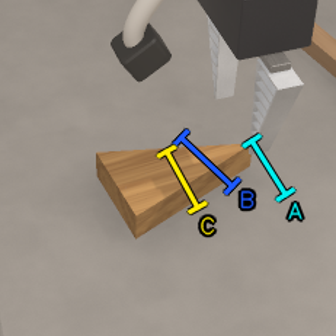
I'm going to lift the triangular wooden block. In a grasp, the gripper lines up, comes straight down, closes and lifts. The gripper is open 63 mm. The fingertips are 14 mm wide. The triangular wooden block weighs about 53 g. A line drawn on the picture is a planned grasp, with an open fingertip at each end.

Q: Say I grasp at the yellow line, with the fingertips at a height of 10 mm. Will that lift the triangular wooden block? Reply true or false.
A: true
